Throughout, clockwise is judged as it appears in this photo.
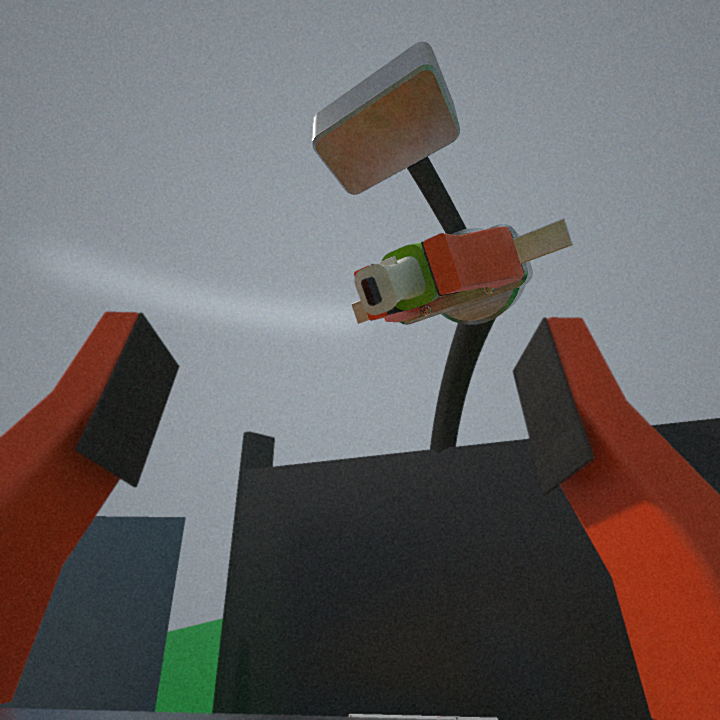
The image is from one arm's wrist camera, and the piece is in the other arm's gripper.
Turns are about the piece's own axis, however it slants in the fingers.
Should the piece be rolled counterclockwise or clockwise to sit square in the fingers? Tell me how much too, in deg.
Counterclockwise, 1 degree
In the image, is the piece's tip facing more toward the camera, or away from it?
Toward
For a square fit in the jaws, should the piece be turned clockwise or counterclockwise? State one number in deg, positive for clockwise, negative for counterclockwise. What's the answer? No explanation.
-1
